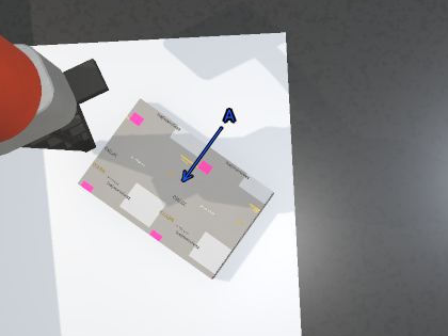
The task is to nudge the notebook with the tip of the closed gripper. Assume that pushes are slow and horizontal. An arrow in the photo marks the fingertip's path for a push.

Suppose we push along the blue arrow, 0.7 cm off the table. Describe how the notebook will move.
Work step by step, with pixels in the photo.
The push goes from (221, 127) to (183, 180).
In the photo, it goes mostly down.
The center of mass is at (177, 188).
The push's line passes through the center of mass.
Pushing down, through the center of mass, slides it with almost no turn.
Answer: It slides along with almost no turn.
